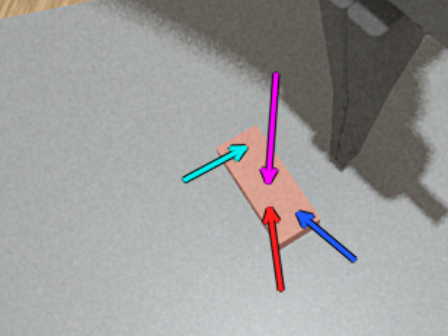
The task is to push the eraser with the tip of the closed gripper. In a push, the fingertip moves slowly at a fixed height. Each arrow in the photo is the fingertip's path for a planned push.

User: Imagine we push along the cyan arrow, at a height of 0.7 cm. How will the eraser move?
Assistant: It slides, and turns clockwise by about 25° (seen from above).
